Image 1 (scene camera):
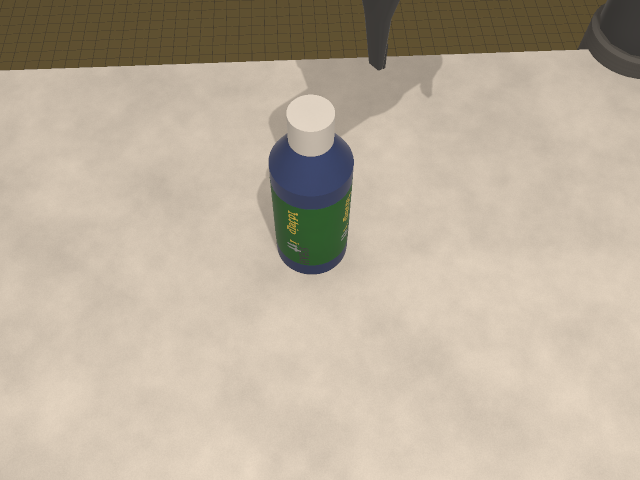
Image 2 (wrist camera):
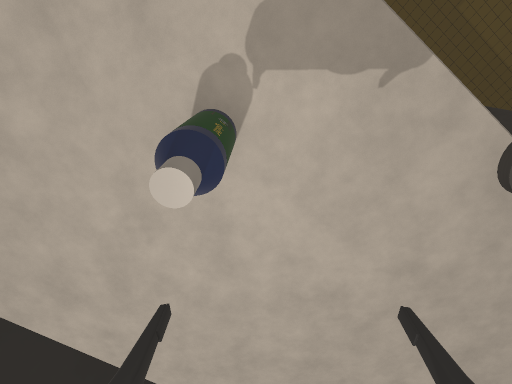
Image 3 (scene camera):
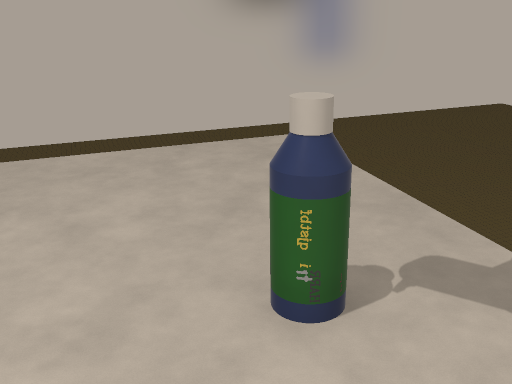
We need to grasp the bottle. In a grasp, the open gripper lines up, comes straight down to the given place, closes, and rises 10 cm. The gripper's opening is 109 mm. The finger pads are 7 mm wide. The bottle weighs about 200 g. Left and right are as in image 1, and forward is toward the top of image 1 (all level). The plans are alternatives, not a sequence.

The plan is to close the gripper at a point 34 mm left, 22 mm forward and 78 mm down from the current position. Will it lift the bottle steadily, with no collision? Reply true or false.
false

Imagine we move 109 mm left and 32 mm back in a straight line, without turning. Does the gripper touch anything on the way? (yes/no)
no

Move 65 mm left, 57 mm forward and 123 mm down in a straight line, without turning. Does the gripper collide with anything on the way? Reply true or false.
true
